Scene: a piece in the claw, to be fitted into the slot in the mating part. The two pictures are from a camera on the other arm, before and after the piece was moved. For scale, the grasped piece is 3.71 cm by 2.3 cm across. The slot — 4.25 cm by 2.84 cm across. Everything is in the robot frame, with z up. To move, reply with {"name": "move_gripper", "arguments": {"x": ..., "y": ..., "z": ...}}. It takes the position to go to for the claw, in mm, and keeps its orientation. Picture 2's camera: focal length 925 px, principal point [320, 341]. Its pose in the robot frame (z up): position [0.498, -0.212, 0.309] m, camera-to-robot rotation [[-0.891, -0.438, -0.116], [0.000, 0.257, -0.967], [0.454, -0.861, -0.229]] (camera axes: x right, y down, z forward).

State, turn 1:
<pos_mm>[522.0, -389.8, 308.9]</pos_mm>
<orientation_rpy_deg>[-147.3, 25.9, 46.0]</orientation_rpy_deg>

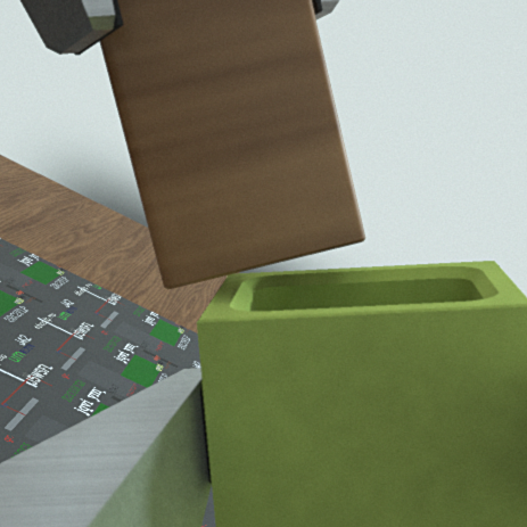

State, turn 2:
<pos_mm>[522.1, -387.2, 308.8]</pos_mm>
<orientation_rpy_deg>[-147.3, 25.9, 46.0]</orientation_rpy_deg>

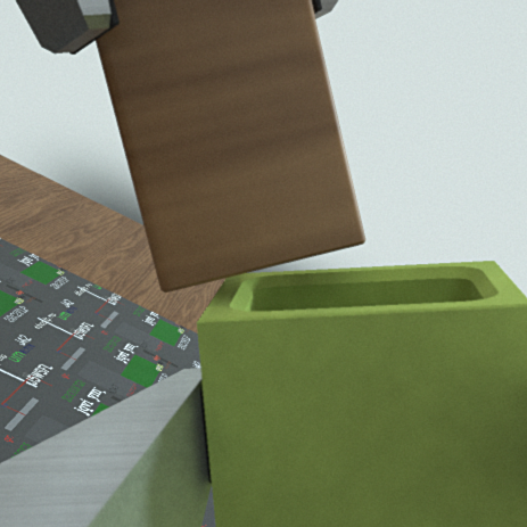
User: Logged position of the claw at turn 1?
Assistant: [522.0, -389.8, 308.9]
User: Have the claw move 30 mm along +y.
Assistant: {"name": "move_gripper", "arguments": {"x": 522.1, "y": -357.2, "z": 308.8}}
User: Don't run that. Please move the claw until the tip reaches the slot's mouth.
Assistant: {"name": "move_gripper", "arguments": {"x": 504.1, "y": -384.1, "z": 314.3}}
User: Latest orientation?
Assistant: [-147.3, 25.9, 46.0]
